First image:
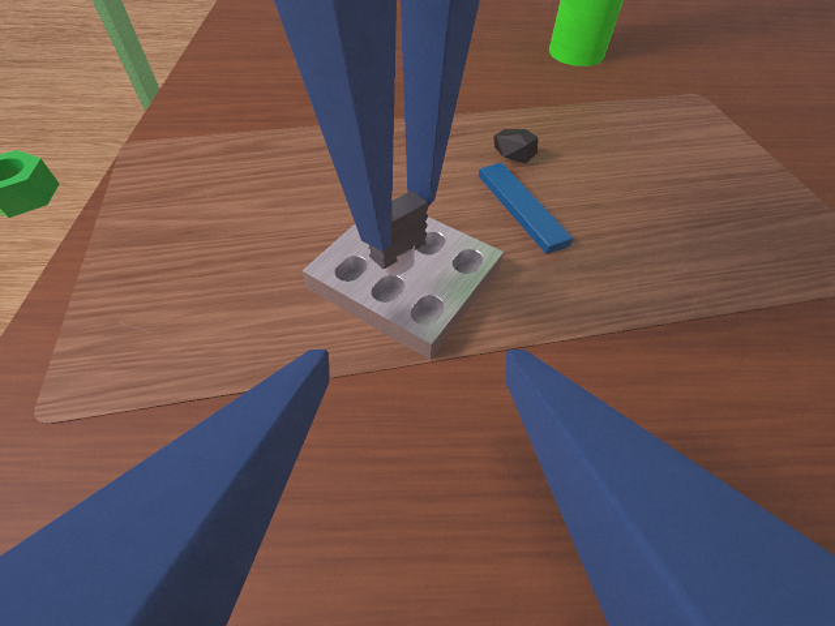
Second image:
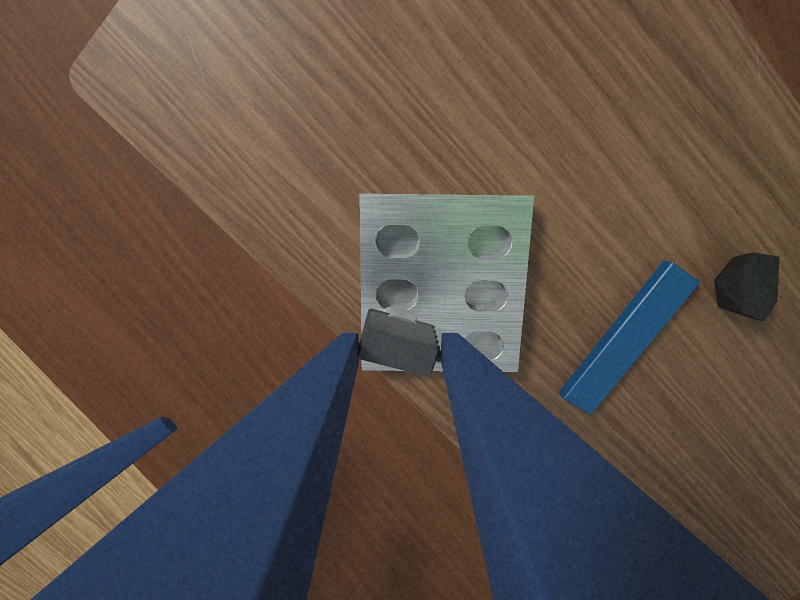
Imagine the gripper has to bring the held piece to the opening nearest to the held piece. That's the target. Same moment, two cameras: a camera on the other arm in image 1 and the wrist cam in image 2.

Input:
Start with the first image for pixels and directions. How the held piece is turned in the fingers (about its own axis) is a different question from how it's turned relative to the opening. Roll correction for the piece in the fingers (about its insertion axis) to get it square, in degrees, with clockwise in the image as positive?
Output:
-16°
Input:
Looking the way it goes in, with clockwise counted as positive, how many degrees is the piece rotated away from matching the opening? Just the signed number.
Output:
+15
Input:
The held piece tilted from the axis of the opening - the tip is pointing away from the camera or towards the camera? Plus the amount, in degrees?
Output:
0°
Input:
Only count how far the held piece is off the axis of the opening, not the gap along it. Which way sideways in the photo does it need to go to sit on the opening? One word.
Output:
left
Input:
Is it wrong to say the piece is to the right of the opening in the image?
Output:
No
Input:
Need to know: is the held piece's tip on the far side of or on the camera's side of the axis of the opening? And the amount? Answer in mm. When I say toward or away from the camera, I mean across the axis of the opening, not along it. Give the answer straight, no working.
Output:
3.1 mm to the camera's side
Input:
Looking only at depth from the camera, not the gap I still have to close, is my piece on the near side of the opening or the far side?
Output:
It's on the near side.
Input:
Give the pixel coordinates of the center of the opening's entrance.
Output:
(388, 288)
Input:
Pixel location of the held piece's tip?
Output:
(398, 264)
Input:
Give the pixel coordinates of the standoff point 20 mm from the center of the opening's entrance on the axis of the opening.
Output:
(387, 262)
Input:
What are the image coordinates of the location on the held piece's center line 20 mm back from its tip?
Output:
(398, 234)
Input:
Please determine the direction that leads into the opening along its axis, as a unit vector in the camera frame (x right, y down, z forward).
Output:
[-0.02, 0.60, 0.80]
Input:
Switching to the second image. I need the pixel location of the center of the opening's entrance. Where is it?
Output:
(396, 295)
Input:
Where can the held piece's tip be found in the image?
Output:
(398, 322)
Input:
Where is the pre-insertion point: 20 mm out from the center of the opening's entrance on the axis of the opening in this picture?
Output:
(396, 306)
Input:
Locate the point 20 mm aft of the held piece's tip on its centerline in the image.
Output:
(398, 338)
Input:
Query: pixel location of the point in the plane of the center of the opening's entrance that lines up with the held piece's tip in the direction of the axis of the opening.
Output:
(398, 308)
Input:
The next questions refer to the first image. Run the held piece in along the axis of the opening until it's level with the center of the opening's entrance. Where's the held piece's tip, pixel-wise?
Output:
(398, 292)
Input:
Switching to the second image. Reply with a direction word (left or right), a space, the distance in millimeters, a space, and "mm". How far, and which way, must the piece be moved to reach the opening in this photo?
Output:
left 0.8 mm
